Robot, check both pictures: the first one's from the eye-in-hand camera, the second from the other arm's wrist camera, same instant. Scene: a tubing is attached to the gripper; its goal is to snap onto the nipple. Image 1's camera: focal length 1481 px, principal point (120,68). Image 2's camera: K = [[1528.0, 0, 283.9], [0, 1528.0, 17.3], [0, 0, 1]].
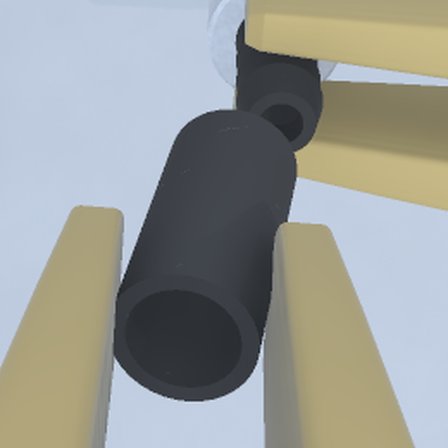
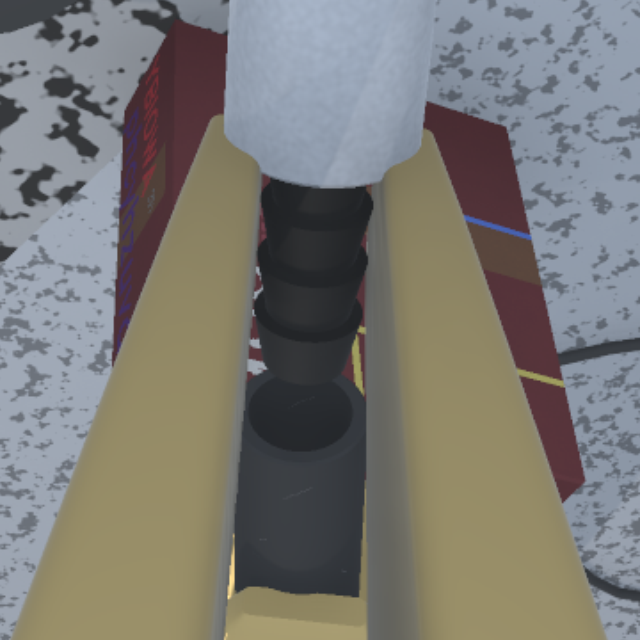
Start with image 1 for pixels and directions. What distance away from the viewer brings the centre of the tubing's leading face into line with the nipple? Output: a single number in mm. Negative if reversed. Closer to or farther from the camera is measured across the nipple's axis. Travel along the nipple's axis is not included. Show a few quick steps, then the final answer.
Image 1: leading end at (233,164), nipple at (281,124)
Image 2: leading end at (300,411), nipple at (304,358)
Let g be the gap along the axis, d the offset away from image 1's camera, and s the offset to the right in image 1
s ≈ -5.7 mm
In image 1 it looks 4.2 mm out along the axis: 0.45 g + 0.89 d + 0.03 s = 4.2
In image 2 it looks 5.4 mm out along the axis: 0.8 g + 0.07 d + 0.6 s = 5.4
Solving: g = 11.1 mm, d = -0.7 mm
So: 0.7
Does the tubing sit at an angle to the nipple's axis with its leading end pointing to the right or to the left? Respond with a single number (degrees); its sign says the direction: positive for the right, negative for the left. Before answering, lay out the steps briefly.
Leading end at (233,164)
30 mm back along its center line: (188,321)
If it were straight, that would be at (234,315)
The difference has a component of 46.7 px to the left
At about 10.59 px/mm, that's 46.7 / 10.59 = 4.4 mm
Its tail end leans asin(4.4 / 30) = 8° that way, so its leading end points to the right
So: 8
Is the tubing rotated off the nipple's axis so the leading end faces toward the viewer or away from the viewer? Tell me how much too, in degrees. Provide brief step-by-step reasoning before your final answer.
Leading end at (233,164)
30 mm back along its center line: (188,321)
If it were straight, that would be at (234,315)
The difference has a component of 6.8 px away from the viewer
At about 8.9 px/mm, that's 6.8 / 8.9 = 0.8 mm
Its tail end leans asin(0.8 / 30) = 2° that way, so its leading end points toward the viewer
So: 2° toward
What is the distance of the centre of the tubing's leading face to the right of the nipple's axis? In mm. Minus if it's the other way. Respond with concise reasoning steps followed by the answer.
Leading end at (233,164), nipple at (281,124)
Gap along the axis ≈ 11.1 mm
Pushed straight on, it lands at (233,120)
Its miss has a component of 47.8 px to the left
Scale that way ≈ 8.42 px/mm
Offset = 47.8 / 8.42 = 5.7 mm
So: -5.7
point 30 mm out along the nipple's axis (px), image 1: (290,257)
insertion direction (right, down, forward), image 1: [0.07, -0.41, 0.91]
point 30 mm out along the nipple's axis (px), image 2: (286,586)
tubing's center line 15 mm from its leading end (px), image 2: (298,506)
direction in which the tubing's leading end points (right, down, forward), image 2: [0.01, -0.84, -0.54]
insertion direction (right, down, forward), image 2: [0.06, -0.91, -0.41]
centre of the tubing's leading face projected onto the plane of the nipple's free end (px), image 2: (307,324)
